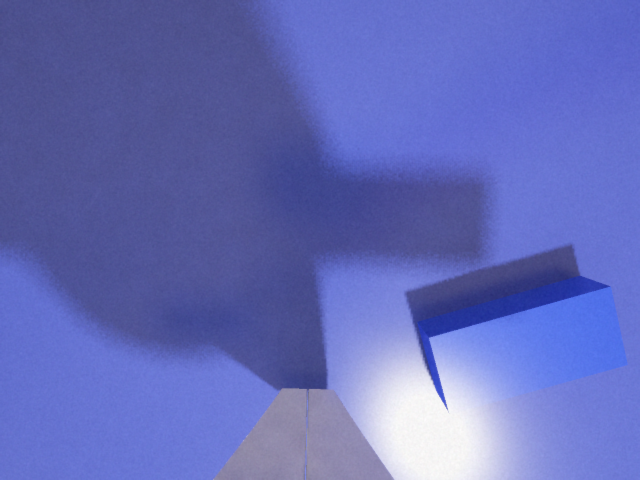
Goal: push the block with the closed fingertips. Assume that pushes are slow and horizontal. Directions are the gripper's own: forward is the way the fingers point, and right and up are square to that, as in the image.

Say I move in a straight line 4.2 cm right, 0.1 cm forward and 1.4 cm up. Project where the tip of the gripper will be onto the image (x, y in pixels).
[473, 350]

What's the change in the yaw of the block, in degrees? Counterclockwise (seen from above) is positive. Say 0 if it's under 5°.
0
